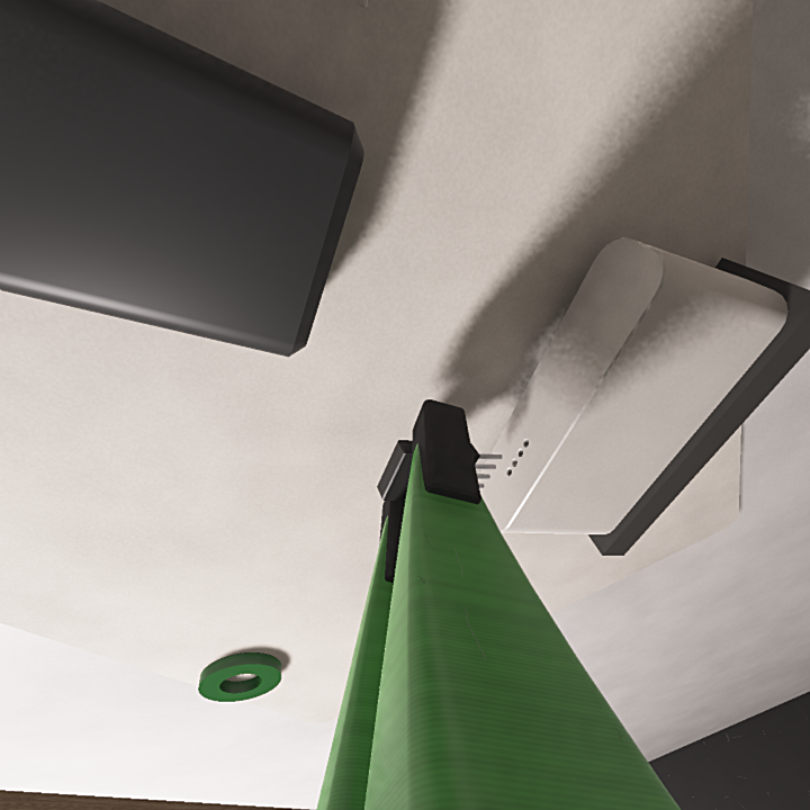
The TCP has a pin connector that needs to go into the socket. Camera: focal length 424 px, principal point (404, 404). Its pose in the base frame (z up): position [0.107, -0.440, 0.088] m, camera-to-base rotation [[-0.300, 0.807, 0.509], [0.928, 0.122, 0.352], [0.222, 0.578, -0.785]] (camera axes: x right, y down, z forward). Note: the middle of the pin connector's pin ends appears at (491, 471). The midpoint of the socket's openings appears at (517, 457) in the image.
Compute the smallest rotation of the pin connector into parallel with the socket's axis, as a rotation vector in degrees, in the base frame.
[9, 0, 4]
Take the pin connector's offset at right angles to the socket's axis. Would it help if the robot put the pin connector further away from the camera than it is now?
No
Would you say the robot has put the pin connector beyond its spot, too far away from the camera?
Yes
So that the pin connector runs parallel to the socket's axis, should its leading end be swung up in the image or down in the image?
Down
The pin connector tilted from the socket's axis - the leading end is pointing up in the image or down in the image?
Up
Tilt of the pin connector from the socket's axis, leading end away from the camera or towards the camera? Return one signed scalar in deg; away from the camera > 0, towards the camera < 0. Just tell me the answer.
9
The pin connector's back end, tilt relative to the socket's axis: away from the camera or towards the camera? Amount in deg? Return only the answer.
9° towards
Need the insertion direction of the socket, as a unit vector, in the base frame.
[0.00, 1.00, 0.00]
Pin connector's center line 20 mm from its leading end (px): (428, 471)
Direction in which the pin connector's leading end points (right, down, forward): [0.86, 0.09, 0.50]
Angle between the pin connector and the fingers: 67°
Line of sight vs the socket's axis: 54°
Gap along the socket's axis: 7.0 mm
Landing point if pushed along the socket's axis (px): (513, 473)
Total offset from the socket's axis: 4.5 mm
